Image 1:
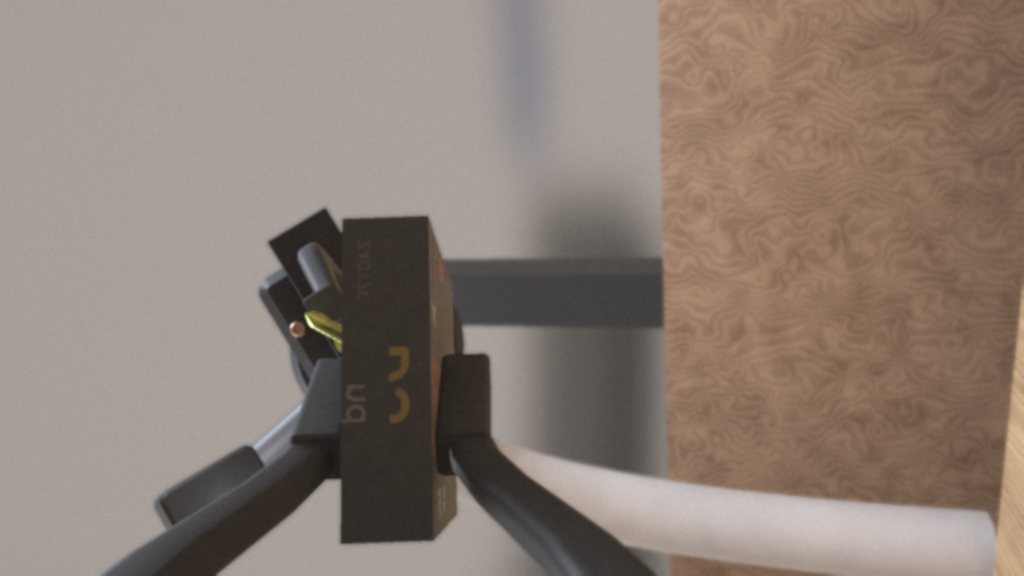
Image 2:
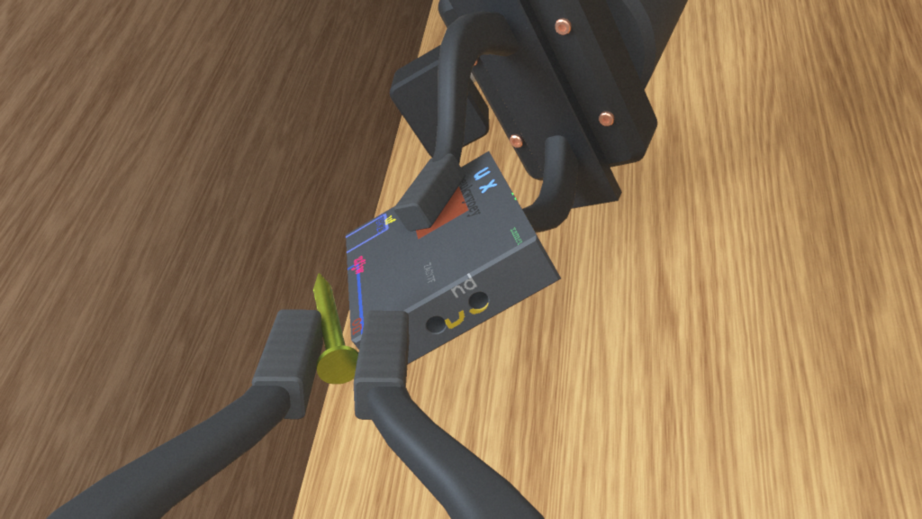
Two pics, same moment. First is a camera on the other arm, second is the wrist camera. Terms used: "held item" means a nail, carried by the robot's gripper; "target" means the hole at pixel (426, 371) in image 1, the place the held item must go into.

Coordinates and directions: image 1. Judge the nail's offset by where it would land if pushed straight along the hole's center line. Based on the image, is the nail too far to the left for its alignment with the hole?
Yes
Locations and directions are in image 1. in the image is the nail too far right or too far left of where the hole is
too far left
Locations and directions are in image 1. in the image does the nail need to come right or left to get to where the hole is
right
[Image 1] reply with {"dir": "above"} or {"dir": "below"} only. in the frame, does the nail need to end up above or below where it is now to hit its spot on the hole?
{"dir": "below"}
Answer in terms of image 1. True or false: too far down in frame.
False
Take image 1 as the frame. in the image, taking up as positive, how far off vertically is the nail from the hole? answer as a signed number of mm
+12.7 mm
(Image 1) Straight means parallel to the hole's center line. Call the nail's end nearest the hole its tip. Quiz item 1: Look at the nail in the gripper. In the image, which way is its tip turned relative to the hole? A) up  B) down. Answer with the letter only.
A
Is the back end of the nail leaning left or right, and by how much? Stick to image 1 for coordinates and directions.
Right, 8°
